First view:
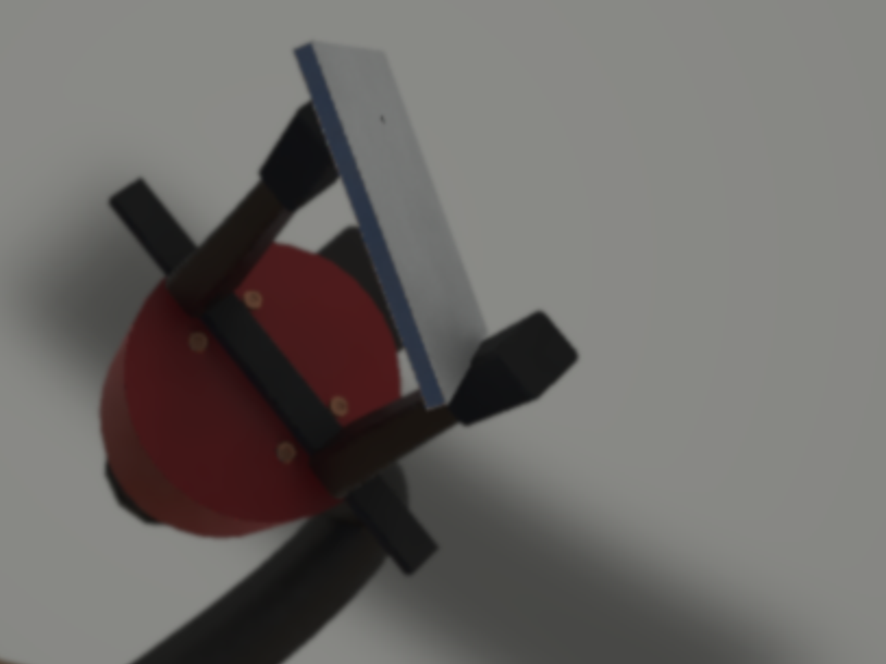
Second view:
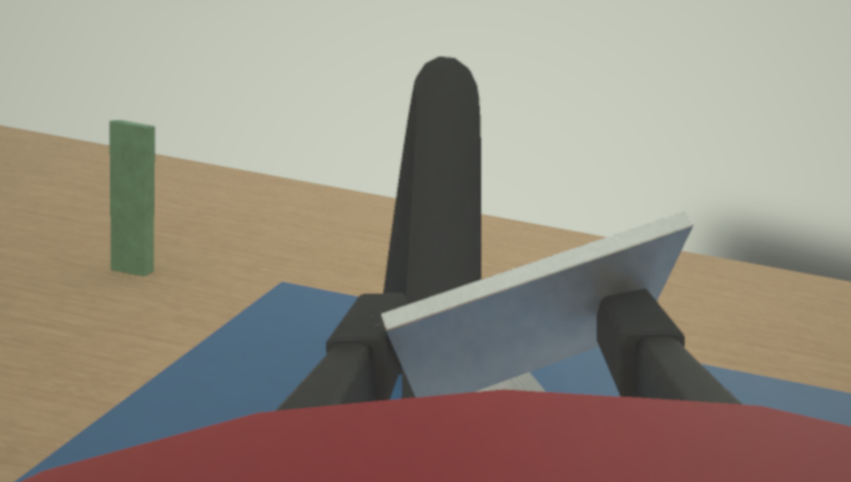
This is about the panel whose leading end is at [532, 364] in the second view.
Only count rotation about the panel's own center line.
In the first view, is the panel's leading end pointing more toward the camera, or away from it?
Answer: Toward
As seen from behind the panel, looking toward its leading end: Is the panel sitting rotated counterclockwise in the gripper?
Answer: Yes
